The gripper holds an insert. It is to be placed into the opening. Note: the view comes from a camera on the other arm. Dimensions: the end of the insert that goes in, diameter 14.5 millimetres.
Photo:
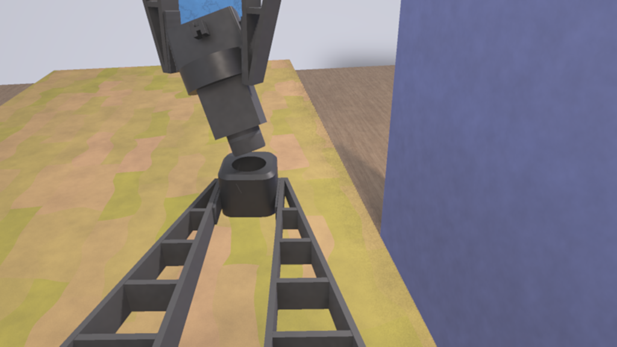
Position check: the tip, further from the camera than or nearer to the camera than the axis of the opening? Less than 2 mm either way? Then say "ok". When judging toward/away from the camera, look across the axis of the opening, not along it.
ok
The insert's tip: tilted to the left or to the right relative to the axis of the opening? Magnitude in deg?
15.8° right
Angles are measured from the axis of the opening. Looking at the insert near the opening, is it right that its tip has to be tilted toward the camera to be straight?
No
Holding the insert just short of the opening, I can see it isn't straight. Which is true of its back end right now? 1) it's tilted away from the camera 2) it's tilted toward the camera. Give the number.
1
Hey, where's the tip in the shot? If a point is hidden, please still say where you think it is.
[250, 151]
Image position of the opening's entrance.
[249, 163]
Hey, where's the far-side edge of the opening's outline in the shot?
[248, 156]
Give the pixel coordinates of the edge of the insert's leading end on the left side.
[234, 156]
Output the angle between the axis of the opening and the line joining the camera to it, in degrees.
63.4
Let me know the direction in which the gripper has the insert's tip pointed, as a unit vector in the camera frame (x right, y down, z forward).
[0.33, 0.93, 0.15]
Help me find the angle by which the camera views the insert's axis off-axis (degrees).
86.8
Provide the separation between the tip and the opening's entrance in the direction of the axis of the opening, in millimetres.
5.3
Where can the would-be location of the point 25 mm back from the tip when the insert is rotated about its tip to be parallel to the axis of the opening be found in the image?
[245, 94]
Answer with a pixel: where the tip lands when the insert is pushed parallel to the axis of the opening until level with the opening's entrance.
[250, 162]
